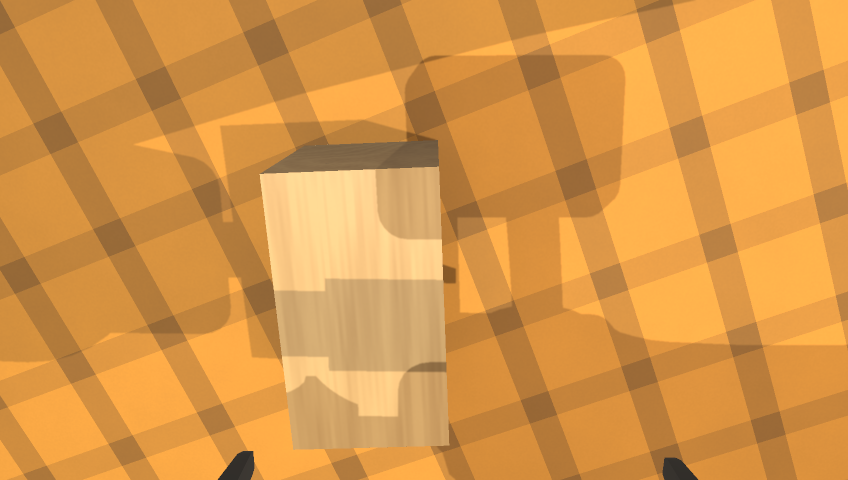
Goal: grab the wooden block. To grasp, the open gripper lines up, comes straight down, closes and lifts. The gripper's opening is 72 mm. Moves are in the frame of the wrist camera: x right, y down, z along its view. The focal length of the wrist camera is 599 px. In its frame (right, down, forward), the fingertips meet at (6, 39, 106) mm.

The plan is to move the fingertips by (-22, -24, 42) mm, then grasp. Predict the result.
It's held firmly, and lifts cleanly.

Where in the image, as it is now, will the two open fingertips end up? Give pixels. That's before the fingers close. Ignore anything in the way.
(211, 300) and (503, 303)

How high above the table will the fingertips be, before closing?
36 mm
